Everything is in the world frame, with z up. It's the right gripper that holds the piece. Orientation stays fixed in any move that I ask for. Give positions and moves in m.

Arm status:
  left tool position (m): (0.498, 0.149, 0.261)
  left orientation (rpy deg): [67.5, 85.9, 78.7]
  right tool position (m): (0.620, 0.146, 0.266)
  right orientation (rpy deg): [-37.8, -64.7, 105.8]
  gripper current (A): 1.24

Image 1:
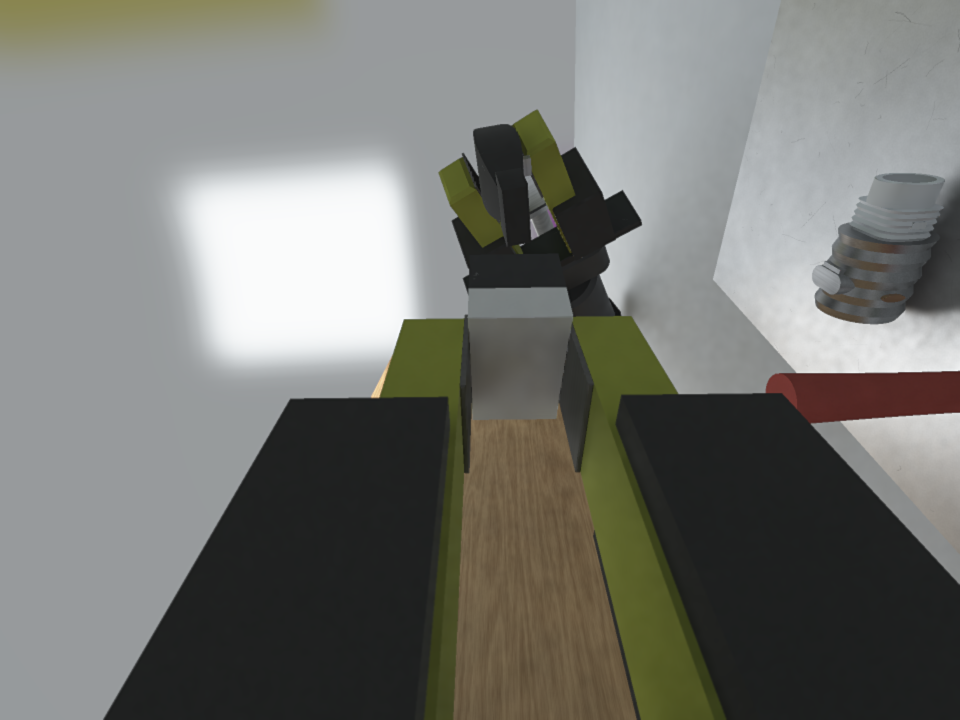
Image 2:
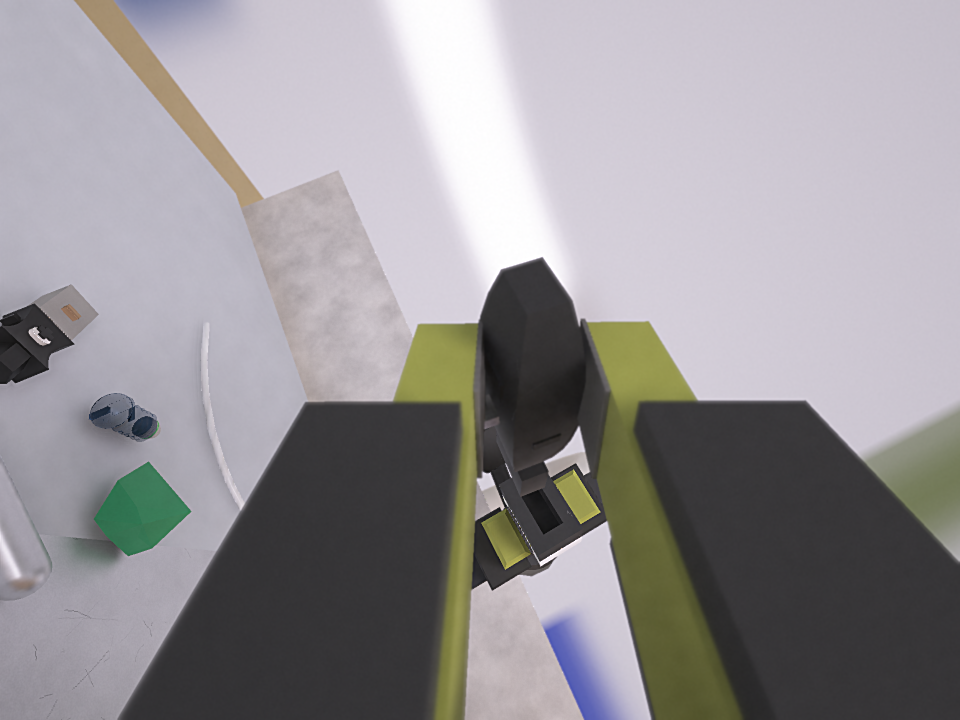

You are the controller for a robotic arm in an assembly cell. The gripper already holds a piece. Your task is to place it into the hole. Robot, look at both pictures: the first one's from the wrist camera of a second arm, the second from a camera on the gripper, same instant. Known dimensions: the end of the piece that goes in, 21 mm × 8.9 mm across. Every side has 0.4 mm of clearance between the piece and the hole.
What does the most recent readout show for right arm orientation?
[-37.8, -64.7, 105.8]
